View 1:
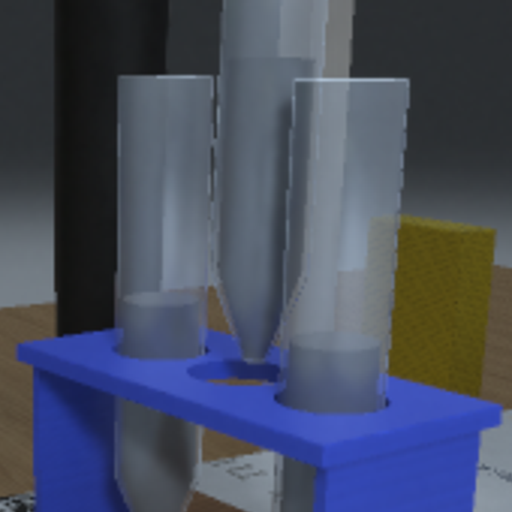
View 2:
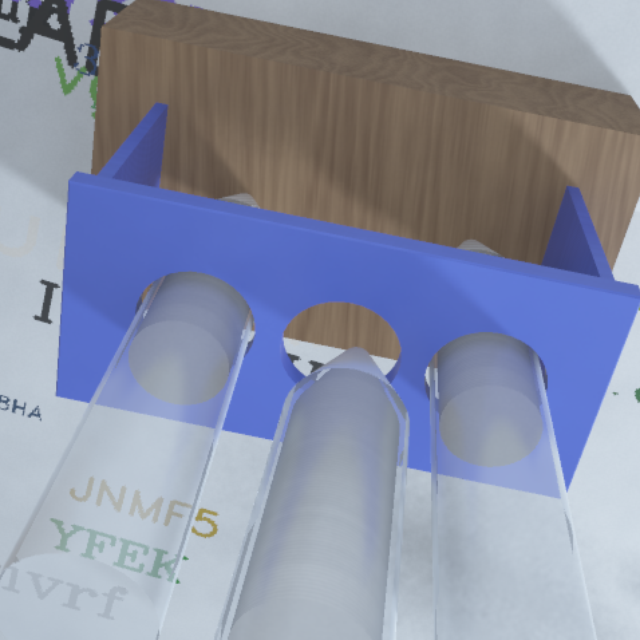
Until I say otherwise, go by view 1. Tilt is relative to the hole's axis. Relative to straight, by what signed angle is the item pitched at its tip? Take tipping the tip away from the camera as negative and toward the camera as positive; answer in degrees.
+4°
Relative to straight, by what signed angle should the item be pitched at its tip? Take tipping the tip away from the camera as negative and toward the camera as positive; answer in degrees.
-4°
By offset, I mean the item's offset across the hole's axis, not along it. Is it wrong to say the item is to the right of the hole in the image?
No
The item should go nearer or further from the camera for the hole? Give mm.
Further, 1.2 mm.
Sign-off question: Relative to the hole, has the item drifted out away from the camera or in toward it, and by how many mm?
In toward the camera, 1.2 mm
